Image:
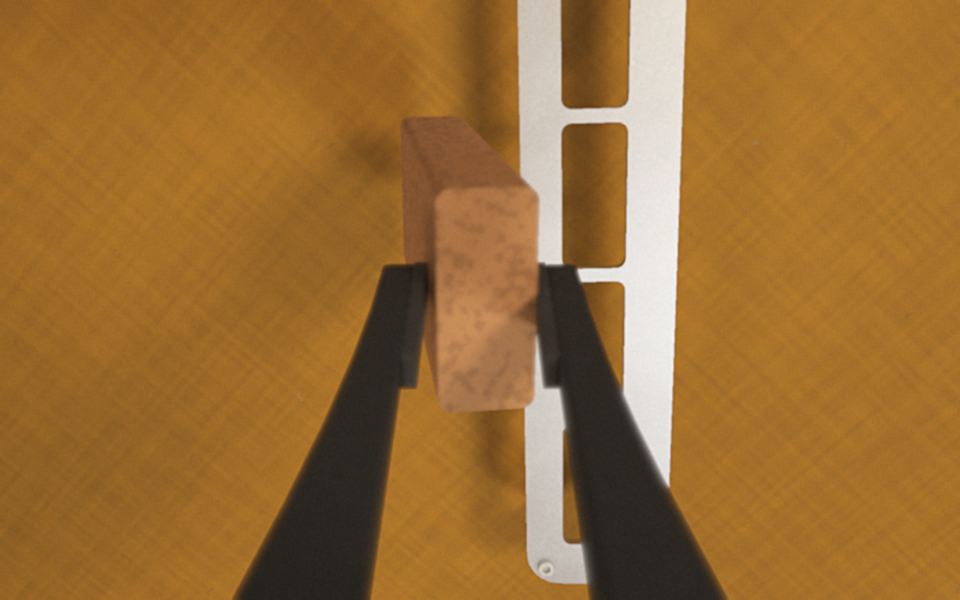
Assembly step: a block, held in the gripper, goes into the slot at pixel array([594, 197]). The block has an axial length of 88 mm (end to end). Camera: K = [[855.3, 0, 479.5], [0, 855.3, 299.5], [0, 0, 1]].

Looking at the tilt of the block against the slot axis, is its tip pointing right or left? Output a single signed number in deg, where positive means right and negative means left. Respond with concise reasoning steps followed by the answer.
Tip at (433, 190)
50 mm back along its center line: (457, 241)
If it were straight, that would be at (408, 230)
The difference has a component of 48.8 px right
At about 5.04 px/mm, that's 48.8 / 5.04 = 9.7 mm
Its tail end leans asin(9.7 / 50) = 11° that way, so its tip points left
So: -11
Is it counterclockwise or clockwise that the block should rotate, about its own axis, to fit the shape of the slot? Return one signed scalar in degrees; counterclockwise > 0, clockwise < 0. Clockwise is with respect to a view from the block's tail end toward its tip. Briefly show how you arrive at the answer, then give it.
Across its tip, its midline runs from (402, 191) to (464, 189)
Matched to the slot, that would run from (402, 192) to (464, 188)
So it's rolled about 2° clockwise
So: 2
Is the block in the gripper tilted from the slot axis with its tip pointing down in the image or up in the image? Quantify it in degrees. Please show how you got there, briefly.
Tip at (433, 190)
50 mm back along its center line: (457, 241)
If it were straight, that would be at (408, 230)
The difference has a component of 11.4 px down in the image
At about 4.96 px/mm, that's 11.4 / 4.96 = 2.3 mm
Its tail end leans asin(2.3 / 50) = 3° that way, so its tip points up in the image
So: 3° up
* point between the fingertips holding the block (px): (479, 275)
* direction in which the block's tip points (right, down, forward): [-0.15, -0.32, 0.94]
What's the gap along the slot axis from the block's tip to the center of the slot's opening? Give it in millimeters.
Unclear from nearly end-on: probably 0 to 18 mm. A side view would help.
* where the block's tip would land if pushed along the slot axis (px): (435, 187)
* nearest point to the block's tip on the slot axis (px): (595, 200)
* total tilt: 11°
